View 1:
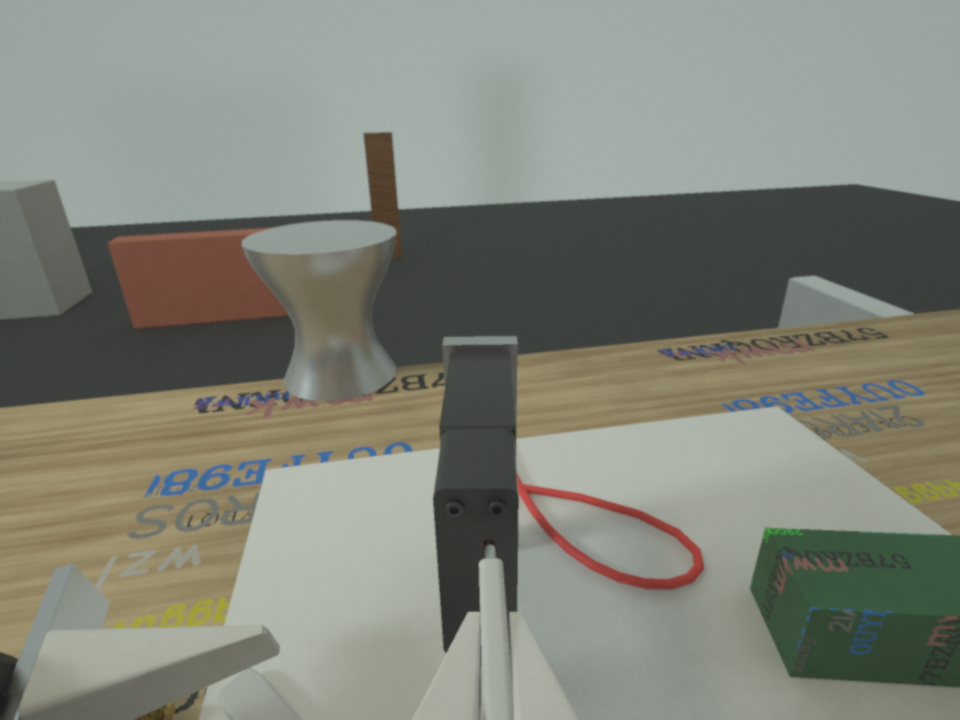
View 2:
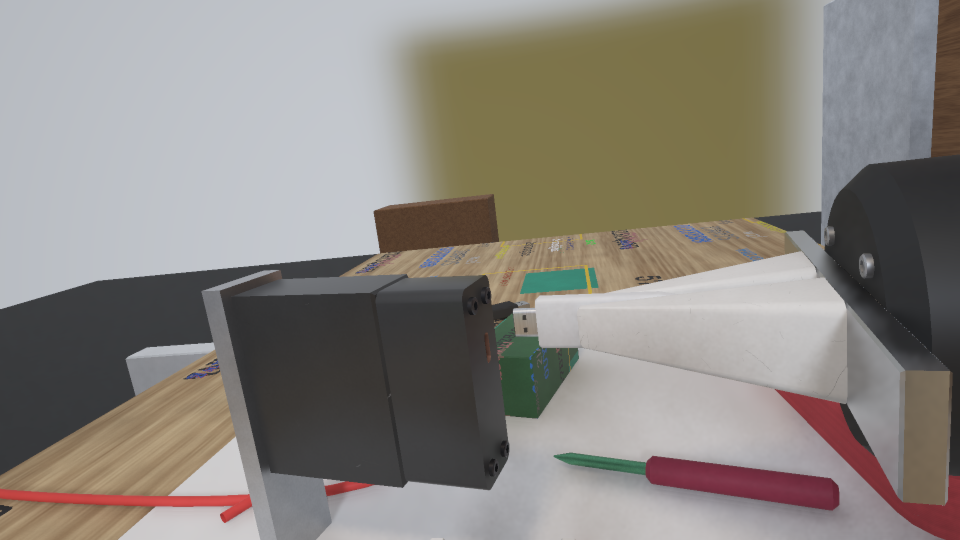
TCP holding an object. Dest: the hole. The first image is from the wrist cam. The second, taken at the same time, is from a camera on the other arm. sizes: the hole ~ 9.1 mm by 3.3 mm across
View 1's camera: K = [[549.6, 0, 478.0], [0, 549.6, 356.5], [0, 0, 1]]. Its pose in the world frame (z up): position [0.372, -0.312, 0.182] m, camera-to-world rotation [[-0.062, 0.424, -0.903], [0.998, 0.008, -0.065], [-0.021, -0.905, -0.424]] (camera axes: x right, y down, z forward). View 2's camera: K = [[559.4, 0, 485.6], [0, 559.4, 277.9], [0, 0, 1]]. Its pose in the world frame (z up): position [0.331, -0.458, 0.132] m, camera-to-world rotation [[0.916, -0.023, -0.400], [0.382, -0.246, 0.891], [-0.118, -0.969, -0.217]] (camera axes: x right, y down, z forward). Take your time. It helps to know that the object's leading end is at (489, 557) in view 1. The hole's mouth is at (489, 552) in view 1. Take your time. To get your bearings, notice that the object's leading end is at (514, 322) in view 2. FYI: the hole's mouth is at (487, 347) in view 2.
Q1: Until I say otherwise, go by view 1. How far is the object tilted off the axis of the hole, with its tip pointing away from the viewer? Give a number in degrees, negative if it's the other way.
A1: 0.3

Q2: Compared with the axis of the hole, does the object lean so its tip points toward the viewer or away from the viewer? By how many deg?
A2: 0.3° away

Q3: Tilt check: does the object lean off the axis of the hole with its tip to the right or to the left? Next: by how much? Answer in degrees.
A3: 2.0° left

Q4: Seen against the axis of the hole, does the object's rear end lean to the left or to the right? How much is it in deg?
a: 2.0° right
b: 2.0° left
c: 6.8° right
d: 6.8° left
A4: a

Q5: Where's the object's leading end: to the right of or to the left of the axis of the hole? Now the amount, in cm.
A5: 0.02 cm right

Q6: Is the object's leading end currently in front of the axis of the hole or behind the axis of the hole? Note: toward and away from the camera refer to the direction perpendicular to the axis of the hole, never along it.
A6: In front

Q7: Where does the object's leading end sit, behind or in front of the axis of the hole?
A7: In front
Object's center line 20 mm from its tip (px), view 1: (493, 631)
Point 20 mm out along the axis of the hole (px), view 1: (489, 619)
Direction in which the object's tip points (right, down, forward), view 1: [-0.02, -0.42, 0.91]
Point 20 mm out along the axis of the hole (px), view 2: (554, 348)
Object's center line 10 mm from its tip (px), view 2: (549, 321)
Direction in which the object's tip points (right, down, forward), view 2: [-0.94, 0.05, 0.33]
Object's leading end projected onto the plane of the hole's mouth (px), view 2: (484, 322)
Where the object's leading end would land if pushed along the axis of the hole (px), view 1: (489, 530)
